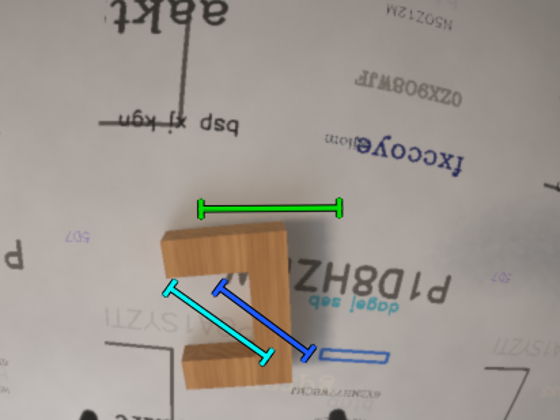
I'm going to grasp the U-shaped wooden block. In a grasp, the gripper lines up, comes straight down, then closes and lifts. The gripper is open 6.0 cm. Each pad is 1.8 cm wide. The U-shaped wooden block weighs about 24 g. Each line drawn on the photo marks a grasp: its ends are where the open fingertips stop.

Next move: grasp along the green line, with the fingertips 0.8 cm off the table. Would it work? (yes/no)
no
